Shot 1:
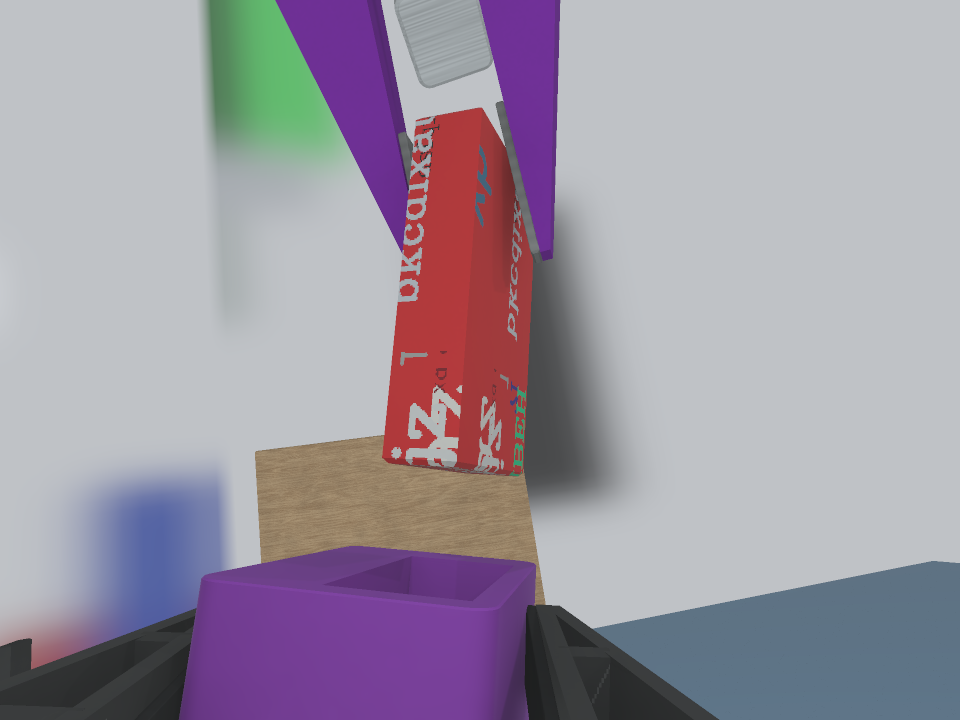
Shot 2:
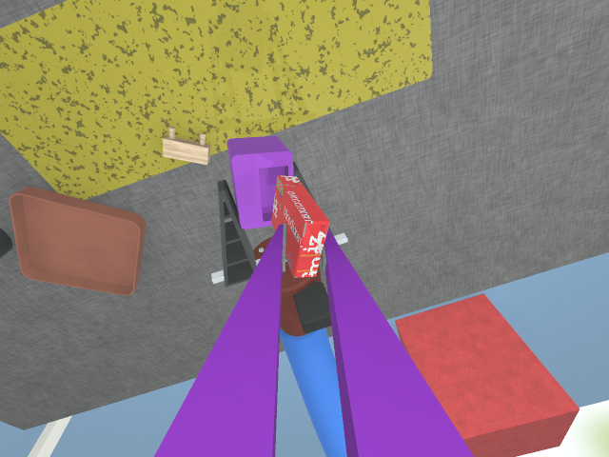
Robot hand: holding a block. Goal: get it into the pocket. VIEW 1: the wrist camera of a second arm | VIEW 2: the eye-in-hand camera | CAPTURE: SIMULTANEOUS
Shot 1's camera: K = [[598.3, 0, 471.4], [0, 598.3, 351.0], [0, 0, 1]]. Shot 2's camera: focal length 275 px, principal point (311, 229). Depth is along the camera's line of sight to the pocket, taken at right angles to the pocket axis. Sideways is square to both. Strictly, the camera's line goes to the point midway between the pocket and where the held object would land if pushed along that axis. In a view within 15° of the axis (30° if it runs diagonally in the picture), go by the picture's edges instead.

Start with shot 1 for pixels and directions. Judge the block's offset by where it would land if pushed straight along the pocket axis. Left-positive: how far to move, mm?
2.9 mm
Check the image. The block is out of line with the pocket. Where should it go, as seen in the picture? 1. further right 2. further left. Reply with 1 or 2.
2
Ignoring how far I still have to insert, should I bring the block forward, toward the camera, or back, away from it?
I should bring it forward.
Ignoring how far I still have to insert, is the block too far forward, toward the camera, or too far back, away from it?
It's too far back.
